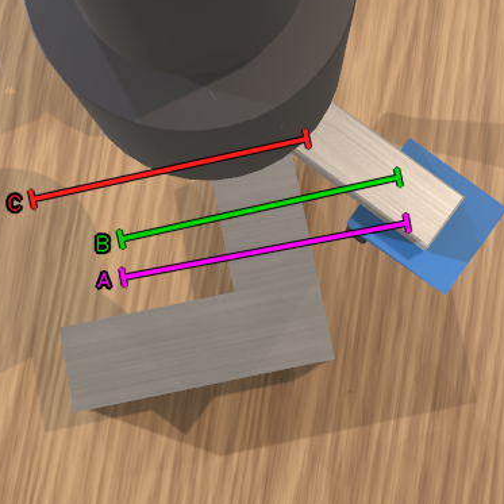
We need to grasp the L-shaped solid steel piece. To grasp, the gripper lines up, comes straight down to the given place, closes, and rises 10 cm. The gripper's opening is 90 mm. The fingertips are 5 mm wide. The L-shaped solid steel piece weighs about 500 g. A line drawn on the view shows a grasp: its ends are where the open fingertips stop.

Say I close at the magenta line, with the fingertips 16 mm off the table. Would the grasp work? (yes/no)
yes
